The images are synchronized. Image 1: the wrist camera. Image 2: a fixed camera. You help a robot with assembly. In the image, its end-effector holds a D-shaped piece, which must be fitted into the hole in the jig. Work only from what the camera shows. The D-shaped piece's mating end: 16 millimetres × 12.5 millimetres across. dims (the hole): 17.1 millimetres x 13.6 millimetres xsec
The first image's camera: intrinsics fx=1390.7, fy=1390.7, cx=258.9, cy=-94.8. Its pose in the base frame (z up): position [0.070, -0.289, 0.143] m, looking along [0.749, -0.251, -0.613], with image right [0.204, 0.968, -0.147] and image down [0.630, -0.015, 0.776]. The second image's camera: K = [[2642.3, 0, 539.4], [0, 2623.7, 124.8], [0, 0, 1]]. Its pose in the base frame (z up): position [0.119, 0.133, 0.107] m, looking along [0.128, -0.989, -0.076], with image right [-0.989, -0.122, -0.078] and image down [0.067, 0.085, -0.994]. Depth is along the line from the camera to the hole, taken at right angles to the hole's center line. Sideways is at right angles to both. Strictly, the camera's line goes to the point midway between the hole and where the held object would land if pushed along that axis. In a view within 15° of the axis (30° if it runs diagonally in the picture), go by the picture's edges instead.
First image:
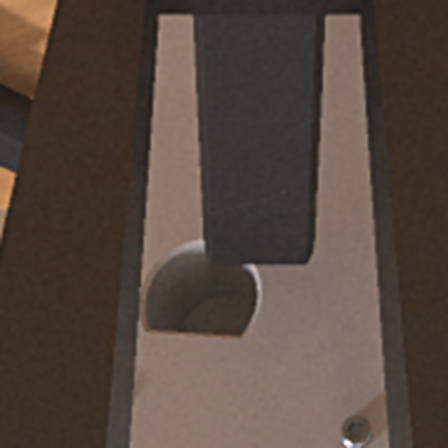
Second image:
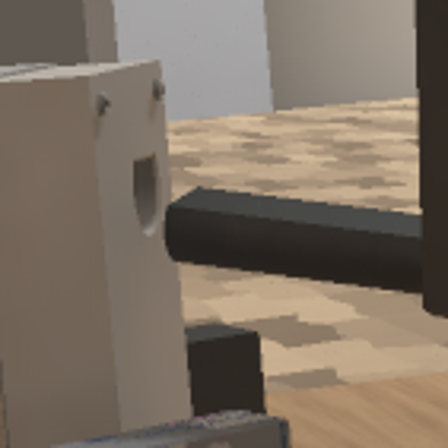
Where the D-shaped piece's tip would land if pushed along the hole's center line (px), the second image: (135, 222)
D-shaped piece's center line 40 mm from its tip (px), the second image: (385, 245)
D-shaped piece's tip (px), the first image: (259, 237)
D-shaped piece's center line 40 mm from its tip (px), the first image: (259, 49)
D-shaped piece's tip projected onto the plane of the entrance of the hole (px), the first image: (271, 265)
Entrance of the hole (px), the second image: (147, 186)
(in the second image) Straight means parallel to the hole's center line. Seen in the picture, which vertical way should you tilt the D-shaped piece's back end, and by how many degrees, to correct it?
Up, 10°
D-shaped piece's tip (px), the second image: (182, 219)
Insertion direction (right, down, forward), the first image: [0.20, 0.63, 0.75]
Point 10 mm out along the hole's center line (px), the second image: (198, 183)
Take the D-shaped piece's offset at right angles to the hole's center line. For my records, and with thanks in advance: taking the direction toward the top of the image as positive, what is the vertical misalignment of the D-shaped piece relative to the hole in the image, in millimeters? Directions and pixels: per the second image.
-6 mm
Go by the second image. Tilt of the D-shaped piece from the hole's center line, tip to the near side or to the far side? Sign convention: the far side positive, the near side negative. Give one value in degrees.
10
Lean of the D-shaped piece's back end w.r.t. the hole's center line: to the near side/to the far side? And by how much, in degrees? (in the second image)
Near side, 10°
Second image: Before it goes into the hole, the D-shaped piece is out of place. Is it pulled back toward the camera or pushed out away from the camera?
Pulled back
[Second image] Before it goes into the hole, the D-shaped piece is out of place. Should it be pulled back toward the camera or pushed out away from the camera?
Pushed out
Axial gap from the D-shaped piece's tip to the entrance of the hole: 9 mm
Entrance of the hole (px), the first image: (199, 297)
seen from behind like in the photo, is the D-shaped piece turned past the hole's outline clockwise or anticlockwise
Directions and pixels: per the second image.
anticlockwise
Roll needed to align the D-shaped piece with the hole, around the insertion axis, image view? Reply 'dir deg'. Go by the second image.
cw 9
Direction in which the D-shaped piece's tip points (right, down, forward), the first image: [0.00, 0.74, 0.67]
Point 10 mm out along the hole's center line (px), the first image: (183, 267)
